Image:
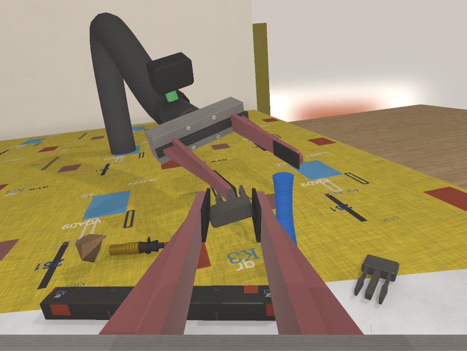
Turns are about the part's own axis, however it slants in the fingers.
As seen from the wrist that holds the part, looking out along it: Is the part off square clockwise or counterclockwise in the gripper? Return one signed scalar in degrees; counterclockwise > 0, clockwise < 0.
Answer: 18
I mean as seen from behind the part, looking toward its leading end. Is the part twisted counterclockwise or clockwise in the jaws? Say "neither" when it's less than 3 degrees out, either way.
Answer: Counterclockwise
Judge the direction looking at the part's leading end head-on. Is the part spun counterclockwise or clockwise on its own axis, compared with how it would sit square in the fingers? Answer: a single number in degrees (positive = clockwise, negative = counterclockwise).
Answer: 18
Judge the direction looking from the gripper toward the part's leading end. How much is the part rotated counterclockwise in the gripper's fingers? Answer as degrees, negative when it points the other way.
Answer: 18
